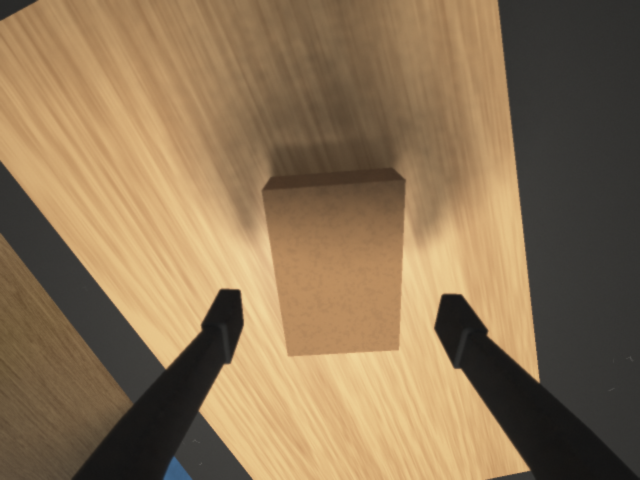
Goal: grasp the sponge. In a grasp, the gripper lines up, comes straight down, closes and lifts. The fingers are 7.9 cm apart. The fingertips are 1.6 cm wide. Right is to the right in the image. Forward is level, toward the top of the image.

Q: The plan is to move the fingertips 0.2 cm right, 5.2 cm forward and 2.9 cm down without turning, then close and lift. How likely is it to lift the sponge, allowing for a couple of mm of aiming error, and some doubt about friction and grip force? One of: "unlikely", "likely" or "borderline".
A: unlikely

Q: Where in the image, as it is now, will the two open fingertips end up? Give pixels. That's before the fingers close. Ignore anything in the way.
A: (251, 164) and (438, 168)
